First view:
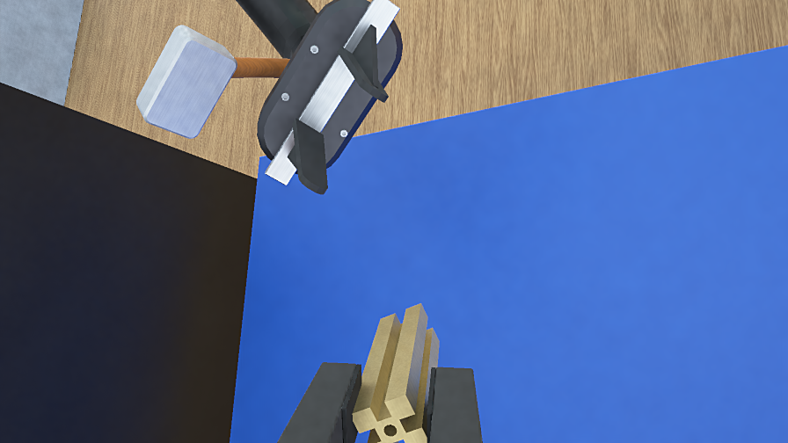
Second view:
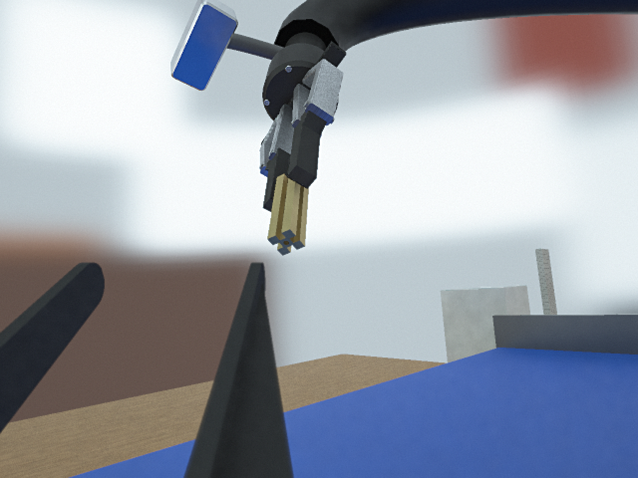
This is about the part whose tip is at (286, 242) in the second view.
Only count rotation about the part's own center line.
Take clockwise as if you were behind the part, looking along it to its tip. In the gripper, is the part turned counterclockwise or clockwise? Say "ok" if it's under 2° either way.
counterclockwise

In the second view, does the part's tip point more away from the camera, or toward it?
toward
